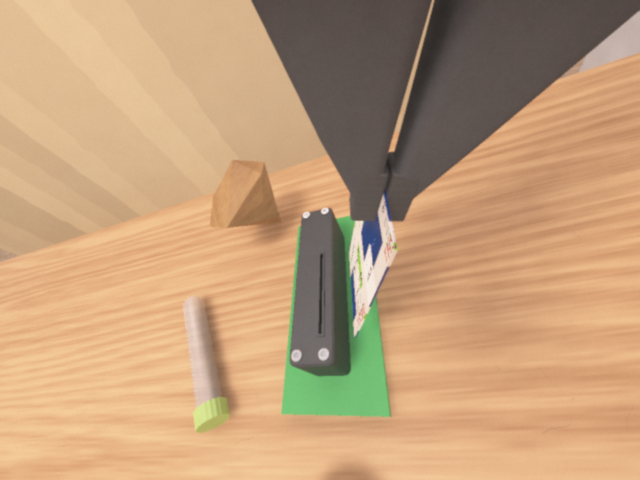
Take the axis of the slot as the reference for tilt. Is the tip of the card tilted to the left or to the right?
The tip is tilted to the left.
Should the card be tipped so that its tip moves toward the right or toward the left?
Its tip should move toward the right.
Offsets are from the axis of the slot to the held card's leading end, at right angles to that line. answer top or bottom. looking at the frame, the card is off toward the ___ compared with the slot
bottom
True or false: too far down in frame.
True
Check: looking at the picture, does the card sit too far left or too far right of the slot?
Too far right
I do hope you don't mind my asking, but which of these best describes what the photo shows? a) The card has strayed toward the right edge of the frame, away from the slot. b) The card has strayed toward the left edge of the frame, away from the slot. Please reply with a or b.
a
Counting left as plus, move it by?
20.5 mm
